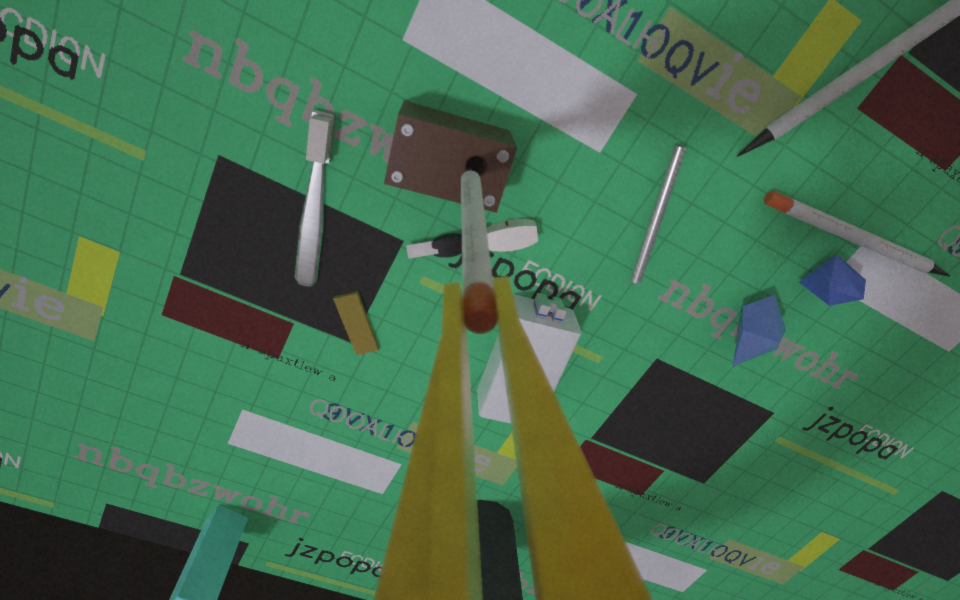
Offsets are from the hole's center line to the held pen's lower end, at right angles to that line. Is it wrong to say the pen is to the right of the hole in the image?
Yes
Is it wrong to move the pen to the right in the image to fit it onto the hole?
No
